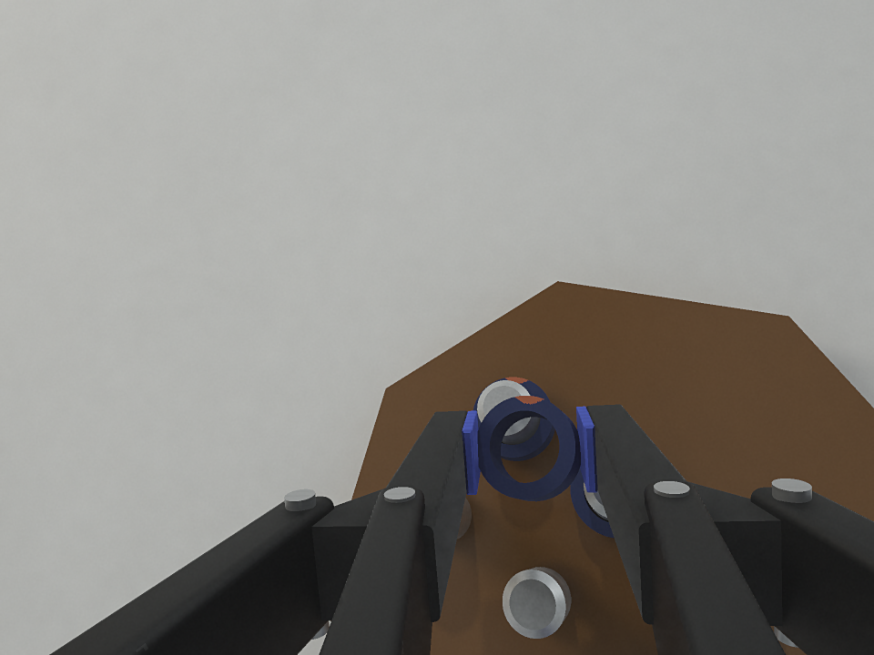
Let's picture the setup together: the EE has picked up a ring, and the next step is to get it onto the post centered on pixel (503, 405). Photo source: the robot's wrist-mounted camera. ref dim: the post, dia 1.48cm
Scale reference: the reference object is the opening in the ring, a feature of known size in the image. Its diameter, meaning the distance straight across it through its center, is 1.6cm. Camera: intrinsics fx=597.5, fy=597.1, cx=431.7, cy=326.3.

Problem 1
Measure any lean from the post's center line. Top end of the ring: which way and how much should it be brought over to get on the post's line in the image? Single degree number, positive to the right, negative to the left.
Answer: 7°
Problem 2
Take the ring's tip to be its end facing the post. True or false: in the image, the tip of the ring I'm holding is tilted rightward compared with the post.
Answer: True
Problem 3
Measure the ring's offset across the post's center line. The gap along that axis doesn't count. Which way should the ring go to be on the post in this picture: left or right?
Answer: left
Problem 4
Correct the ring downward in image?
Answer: No
